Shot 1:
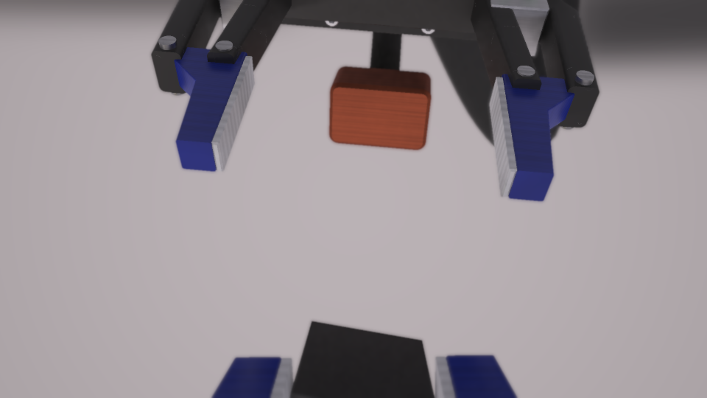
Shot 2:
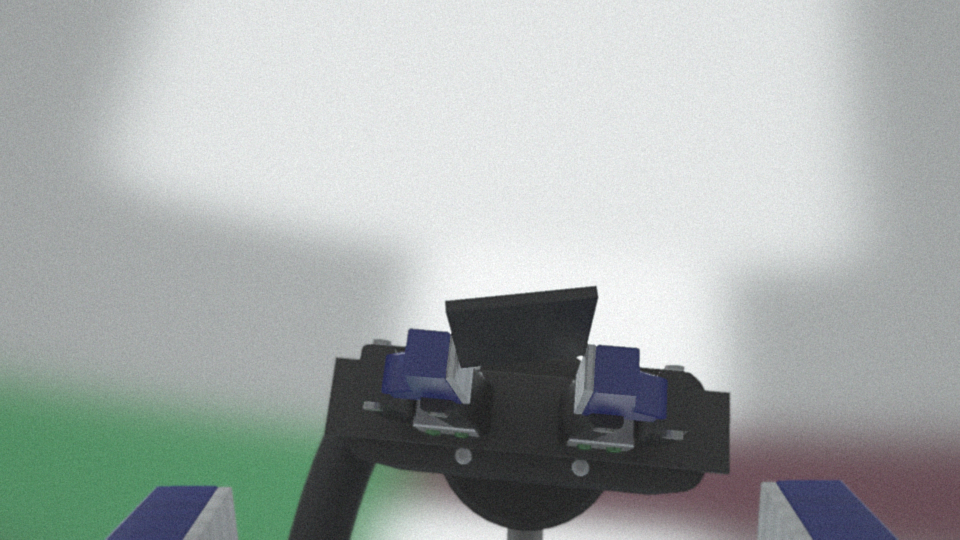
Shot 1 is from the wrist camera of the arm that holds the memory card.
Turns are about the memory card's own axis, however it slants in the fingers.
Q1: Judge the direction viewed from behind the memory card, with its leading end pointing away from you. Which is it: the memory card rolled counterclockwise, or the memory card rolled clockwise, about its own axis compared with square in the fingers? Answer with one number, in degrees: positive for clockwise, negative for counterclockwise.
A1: 11
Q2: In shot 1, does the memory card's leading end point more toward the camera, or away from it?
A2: Away
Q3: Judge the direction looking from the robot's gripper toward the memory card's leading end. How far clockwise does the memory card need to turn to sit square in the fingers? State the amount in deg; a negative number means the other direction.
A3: -11
